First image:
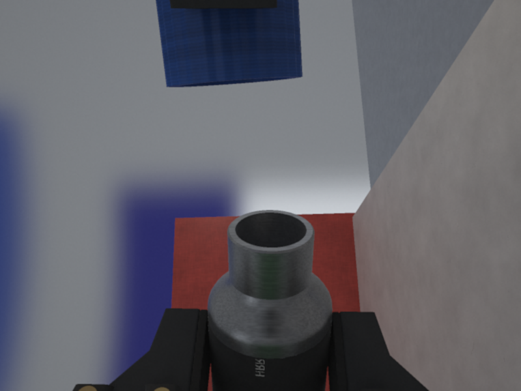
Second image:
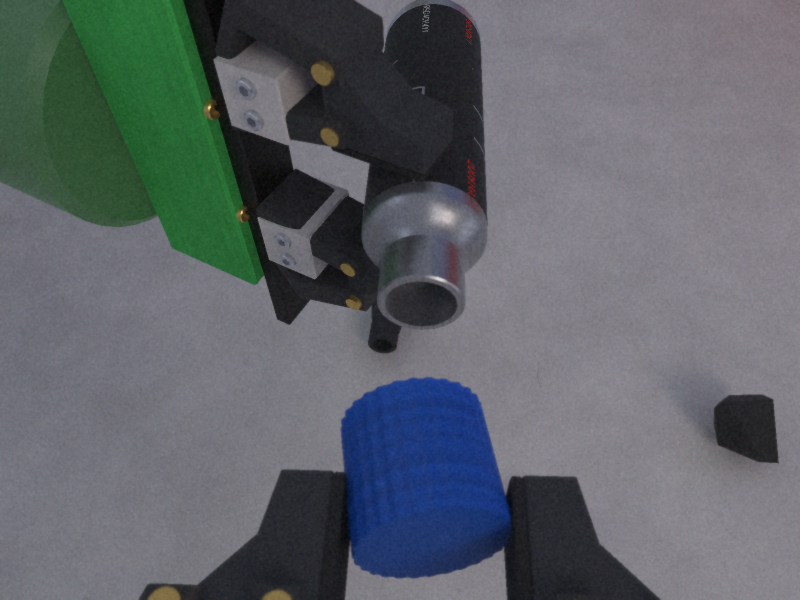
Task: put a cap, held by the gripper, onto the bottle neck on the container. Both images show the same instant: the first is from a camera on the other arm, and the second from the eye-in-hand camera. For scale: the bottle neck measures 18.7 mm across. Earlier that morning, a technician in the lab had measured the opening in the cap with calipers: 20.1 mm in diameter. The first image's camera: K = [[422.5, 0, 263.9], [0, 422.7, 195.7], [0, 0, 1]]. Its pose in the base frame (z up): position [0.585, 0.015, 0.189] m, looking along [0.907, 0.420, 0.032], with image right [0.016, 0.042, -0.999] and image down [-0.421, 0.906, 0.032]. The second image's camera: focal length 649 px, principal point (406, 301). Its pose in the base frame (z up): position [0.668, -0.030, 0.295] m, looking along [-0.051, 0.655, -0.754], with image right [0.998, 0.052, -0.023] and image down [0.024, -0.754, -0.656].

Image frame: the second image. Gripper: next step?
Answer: Swing the cap's back end 11° left and 5° farther from the camera, pivoting on its leading end. Shift the cap 0.7 mm right and 6.9 mm farther from the camera. Then push it straight on.

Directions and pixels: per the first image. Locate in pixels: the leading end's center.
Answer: (235, 82)

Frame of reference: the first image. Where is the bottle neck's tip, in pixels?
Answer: (270, 228)

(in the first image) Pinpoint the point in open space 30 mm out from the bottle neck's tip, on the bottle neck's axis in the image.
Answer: (272, 87)

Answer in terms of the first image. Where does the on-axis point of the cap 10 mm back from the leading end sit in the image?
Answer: (229, 24)

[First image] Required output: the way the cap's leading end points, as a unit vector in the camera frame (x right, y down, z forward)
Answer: [0.07, 0.97, 0.23]

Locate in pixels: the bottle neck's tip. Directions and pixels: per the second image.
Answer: (421, 304)

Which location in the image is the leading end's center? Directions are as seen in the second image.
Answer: (411, 420)

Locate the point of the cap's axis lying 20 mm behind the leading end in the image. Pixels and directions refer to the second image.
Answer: (431, 531)

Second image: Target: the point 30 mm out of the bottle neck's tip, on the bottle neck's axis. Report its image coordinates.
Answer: (415, 434)

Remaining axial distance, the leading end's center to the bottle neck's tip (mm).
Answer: 30.9 mm

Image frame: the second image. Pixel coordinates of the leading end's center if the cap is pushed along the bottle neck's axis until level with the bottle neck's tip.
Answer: (418, 283)

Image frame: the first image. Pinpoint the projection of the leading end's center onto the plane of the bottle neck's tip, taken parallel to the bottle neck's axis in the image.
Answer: (238, 229)

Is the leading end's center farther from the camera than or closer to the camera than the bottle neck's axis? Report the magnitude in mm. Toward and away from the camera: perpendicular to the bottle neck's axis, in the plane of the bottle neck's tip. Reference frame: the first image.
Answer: Closer, 0.2 mm

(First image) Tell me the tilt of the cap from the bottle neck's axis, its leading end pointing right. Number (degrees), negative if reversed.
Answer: 4

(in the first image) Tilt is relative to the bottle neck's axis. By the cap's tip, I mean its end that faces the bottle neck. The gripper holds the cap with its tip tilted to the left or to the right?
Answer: The tip is tilted to the right.

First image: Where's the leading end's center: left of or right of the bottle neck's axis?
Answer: Left

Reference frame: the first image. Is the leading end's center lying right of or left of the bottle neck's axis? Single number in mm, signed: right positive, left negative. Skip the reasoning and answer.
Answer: -7.0
